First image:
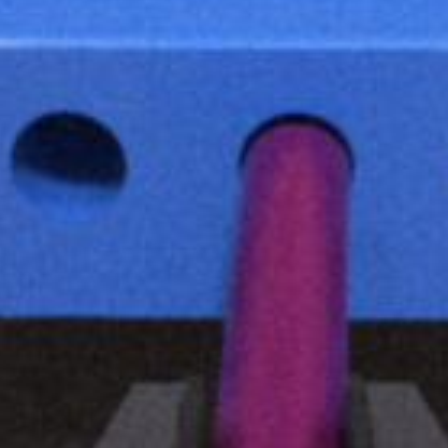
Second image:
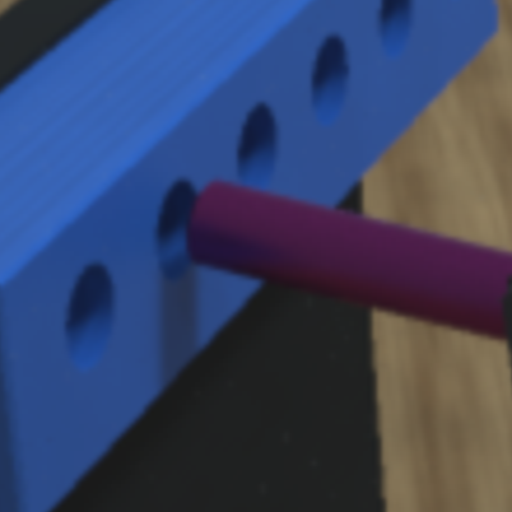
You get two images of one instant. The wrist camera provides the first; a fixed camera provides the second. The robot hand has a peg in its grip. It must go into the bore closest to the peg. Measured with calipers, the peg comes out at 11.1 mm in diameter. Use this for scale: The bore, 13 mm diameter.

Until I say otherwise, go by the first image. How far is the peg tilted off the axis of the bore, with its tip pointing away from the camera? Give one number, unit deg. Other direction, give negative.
-8

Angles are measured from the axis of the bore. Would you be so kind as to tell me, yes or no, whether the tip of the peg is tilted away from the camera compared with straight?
No

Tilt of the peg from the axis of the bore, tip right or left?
Right

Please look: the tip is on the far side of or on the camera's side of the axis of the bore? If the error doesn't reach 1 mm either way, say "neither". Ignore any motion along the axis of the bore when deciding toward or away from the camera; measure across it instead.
Camera's side
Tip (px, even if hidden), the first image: [297, 167]
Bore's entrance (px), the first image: [296, 167]
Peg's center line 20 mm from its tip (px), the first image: [290, 275]
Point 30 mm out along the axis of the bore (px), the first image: [295, 297]
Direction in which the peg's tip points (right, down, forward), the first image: [0.05, -0.53, 0.85]
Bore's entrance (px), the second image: [178, 229]
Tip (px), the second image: [203, 221]
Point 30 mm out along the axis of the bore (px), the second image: [399, 252]
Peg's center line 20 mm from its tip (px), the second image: [349, 257]
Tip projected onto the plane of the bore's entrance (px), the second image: [177, 218]
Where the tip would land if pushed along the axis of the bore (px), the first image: [297, 154]
